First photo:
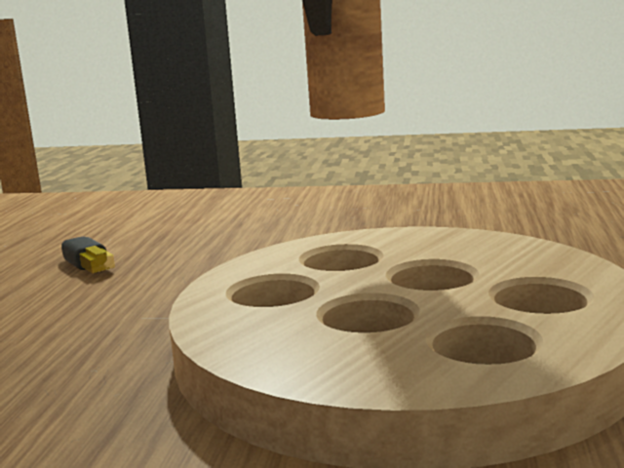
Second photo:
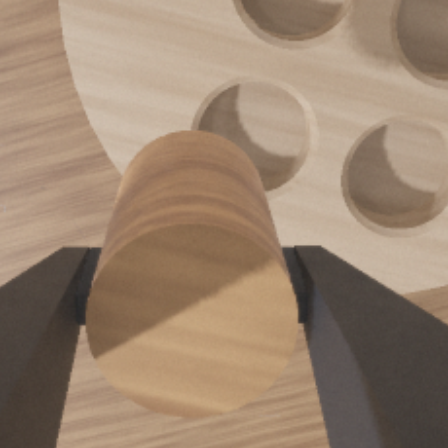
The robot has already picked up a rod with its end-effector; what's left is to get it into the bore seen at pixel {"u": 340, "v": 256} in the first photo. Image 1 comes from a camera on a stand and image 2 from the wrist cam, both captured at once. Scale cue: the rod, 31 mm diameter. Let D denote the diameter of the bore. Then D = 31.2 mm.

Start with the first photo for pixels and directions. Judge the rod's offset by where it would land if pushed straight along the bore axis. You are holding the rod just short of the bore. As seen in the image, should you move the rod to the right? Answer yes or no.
No
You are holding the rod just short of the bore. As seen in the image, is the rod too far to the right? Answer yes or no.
Yes
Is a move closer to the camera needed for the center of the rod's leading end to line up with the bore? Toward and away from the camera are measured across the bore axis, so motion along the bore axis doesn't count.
Yes
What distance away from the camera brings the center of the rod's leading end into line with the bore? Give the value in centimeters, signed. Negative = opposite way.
-1.50
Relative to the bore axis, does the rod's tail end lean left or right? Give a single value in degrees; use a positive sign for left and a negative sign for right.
0
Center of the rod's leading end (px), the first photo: (347, 113)
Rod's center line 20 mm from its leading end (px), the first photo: (344, 63)
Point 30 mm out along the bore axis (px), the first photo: (337, 186)
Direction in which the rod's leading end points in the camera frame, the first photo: [0.07, 0.95, 0.30]
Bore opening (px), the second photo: (254, 140)
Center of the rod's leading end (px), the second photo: (191, 202)
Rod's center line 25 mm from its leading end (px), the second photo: (191, 241)
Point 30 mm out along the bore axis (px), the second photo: (260, 167)
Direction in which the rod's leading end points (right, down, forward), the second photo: [-0.01, -0.35, 0.94]
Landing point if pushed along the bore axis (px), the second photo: (195, 142)
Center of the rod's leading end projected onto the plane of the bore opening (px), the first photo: (353, 245)
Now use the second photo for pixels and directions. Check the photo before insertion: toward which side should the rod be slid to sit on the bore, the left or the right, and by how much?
The right, 16.1 mm
